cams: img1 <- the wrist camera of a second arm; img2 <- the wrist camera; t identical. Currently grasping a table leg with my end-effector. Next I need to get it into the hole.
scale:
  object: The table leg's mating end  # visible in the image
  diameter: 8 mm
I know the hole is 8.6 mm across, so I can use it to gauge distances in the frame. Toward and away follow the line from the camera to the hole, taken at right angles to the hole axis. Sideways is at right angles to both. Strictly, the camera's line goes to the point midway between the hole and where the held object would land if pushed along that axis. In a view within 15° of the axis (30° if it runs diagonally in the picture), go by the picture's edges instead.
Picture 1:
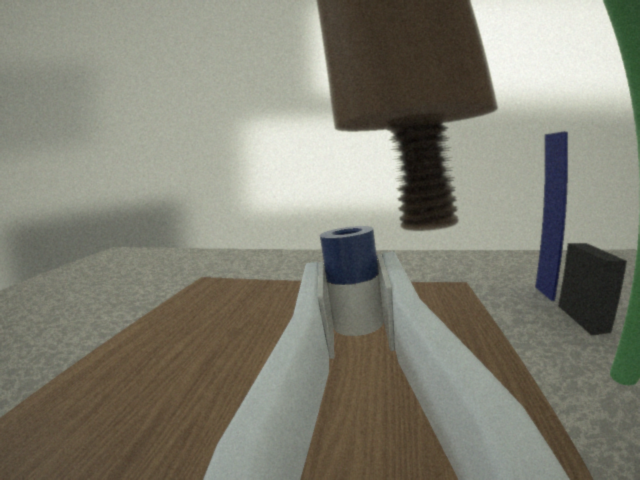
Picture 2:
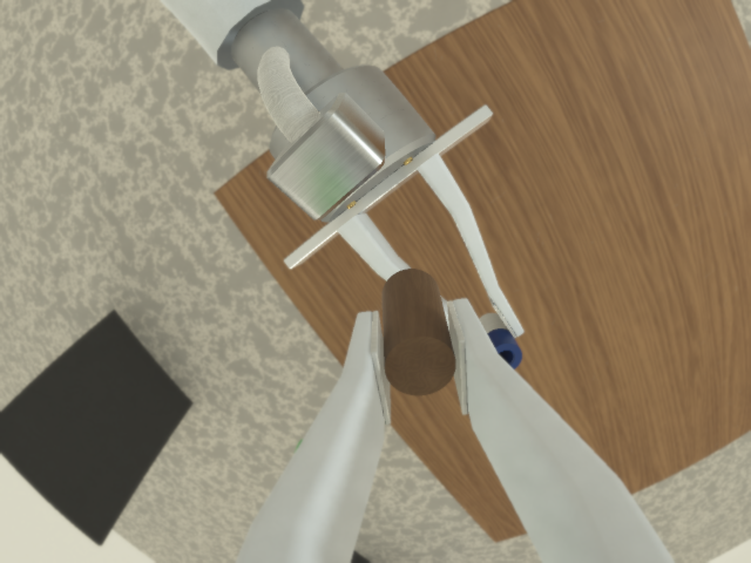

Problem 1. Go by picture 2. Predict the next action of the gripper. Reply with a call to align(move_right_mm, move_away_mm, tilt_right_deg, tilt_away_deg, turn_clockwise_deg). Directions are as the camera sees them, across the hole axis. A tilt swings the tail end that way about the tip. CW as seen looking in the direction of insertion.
align(27.9, 59.2, 0, 0, 0)
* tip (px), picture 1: x=429, y=224
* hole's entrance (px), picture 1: x=346, y=231
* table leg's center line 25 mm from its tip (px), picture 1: x=401, y=37
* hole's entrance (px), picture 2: x=505, y=358
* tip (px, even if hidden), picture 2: x=408, y=281
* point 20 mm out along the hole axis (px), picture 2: x=516, y=383
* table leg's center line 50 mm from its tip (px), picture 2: x=417, y=348
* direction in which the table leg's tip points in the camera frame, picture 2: [0.02, -0.37, 0.93]
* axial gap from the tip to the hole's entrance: 11 mm
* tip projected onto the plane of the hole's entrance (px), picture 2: x=407, y=272
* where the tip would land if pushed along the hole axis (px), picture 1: x=434, y=301
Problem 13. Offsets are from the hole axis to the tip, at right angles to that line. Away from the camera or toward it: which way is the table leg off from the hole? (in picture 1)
toward
